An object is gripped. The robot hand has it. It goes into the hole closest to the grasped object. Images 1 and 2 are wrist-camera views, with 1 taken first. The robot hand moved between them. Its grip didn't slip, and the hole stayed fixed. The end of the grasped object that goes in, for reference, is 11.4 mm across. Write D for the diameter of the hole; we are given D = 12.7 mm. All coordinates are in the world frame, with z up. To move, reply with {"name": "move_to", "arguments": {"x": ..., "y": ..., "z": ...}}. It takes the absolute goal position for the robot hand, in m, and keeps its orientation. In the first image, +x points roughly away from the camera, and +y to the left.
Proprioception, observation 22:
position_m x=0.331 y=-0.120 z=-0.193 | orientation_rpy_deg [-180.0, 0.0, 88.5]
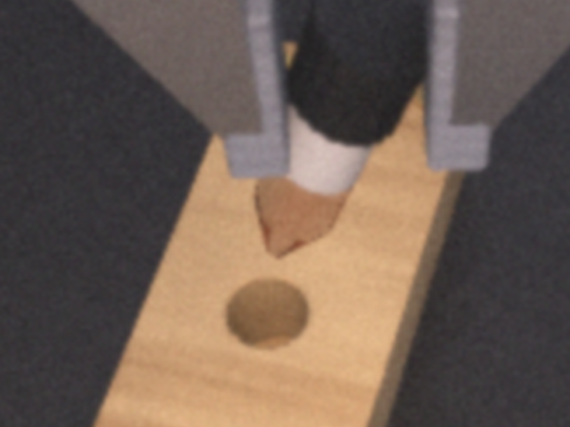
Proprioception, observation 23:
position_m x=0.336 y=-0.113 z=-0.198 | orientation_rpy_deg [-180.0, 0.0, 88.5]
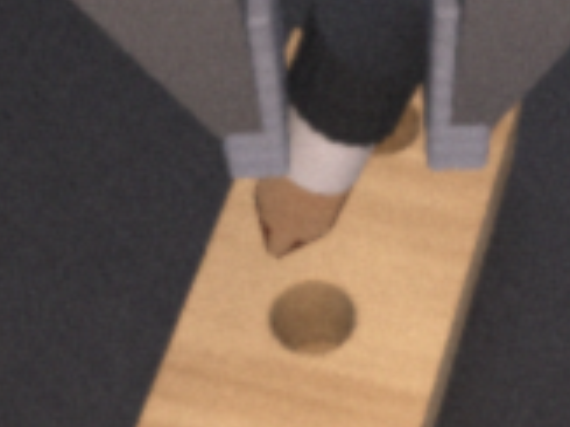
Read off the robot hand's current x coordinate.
0.336 m
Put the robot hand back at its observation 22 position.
{"name": "move_to", "arguments": {"x": 0.331, "y": -0.120, "z": -0.193}}
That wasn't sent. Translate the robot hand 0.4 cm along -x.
{"name": "move_to", "arguments": {"x": 0.332, "y": -0.113, "z": -0.198}}
